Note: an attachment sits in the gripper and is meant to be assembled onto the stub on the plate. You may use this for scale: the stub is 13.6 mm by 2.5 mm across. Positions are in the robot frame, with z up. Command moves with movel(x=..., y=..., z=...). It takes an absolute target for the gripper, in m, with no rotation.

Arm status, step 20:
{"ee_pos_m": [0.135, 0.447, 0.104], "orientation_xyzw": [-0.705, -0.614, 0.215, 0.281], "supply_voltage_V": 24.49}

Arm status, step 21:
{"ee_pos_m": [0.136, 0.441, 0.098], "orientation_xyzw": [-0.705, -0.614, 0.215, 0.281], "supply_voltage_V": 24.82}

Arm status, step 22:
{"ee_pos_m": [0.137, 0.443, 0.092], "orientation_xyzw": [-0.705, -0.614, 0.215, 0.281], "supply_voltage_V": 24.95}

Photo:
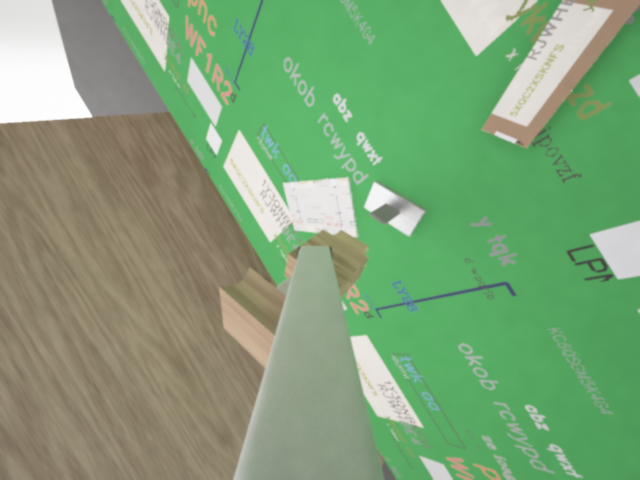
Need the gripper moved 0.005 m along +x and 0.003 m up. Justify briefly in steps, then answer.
Now at [0.137, 0.443, 0.092]
Move by [0.005, 0.000, 0.003]
x: 0.137 + 0.005 = 0.142
y: 0.443 + 0.000 = 0.443
z: 0.092 + 0.003 = 0.095
=> movel(x=0.142, y=0.443, z=0.095)
